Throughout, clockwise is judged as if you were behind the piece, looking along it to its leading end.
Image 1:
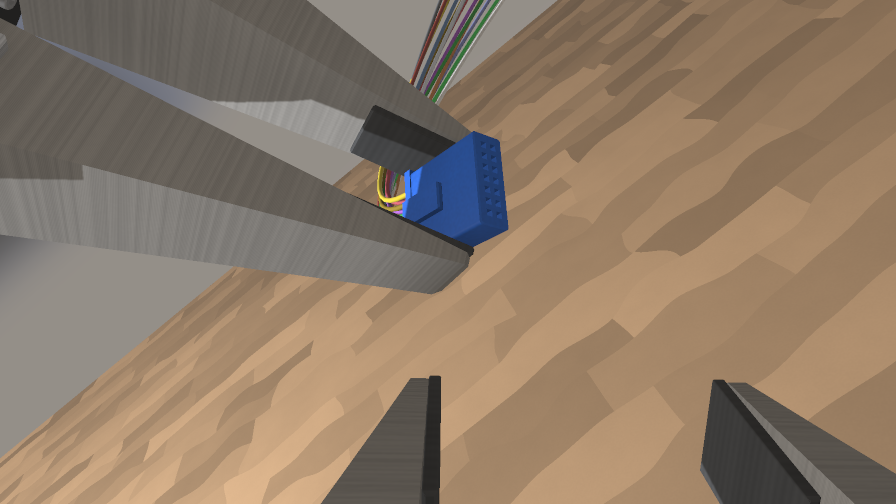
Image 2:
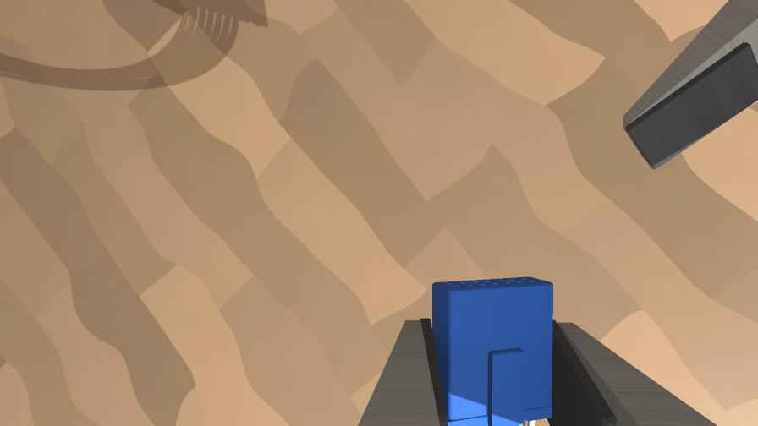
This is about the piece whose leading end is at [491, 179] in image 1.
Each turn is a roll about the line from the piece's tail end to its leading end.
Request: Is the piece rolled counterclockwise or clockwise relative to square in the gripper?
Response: Clockwise
